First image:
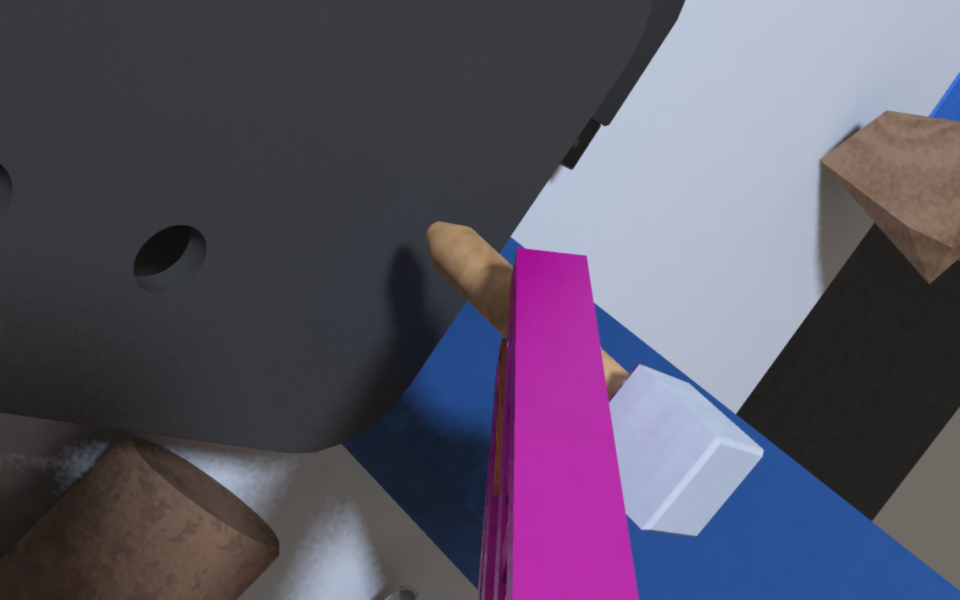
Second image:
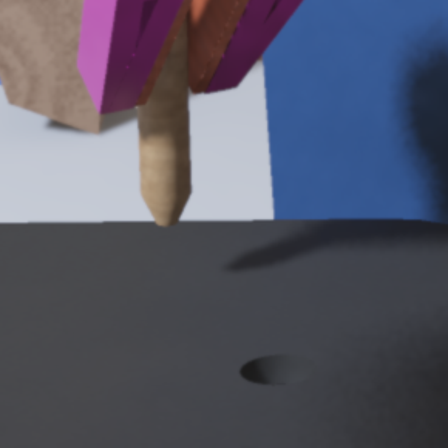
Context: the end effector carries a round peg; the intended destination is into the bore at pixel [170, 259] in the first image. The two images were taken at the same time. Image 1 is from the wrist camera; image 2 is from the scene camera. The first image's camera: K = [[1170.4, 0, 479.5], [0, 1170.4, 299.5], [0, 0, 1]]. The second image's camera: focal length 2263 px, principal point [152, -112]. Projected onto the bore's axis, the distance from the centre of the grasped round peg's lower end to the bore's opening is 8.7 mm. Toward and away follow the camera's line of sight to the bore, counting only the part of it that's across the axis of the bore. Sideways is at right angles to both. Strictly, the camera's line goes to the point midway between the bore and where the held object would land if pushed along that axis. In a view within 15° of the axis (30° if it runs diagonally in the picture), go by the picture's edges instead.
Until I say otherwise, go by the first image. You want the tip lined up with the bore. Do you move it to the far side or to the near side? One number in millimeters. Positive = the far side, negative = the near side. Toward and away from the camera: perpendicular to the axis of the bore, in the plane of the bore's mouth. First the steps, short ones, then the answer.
The first image: tip at [435, 231], bore at [170, 259]
The second image: tip at [167, 222], bore at [278, 369]
Let g be the gap along the axis, d the offset away from the first image's camera, and s the offset downward in the first image
s ≈ -21.9 mm
In the first image it looks 17.2 mm out along the axis: 0.7 g + 0.71 d + 0.09 s = 17.2
In the second image it looks 18.0 mm out along the axis: 0.92 g + 0.34 d - 0.16 s = 18.0
Solving: g = 9.1 mm, d = 18.0 mm
Answer: -18.0

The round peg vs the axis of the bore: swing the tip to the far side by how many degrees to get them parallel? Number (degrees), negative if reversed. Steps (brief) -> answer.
Tip at [435, 231]
30 mm back along its center line: [605, 393]
If it were straight, that would be at [618, 383]
The difference has a component of 2.2 px to the near side
At about 4.46 px/mm, that's 2.2 / 4.46 = 0.5 mm
Its rear end leans asin(0.5 / 30) = 1° that way, so its tip points to the far side
Answer: -1

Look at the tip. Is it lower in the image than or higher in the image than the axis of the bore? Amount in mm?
Higher, 21.9 mm
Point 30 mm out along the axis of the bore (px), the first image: [332, 432]
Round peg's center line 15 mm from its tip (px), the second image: [163, 102]
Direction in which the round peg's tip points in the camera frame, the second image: [0.03, 0.98, 0.22]
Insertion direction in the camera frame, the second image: [0.08, 0.98, 0.18]
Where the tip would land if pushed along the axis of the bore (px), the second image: [172, 291]
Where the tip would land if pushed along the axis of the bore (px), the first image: [390, 193]

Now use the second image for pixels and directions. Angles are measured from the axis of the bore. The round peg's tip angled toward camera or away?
away

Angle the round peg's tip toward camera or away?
toward
